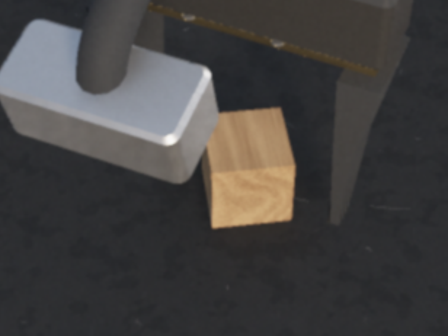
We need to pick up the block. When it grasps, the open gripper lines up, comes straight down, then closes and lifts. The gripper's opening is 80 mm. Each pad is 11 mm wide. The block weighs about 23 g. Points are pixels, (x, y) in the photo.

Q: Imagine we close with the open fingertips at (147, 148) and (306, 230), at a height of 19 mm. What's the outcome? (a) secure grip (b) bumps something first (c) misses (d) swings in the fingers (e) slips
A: e
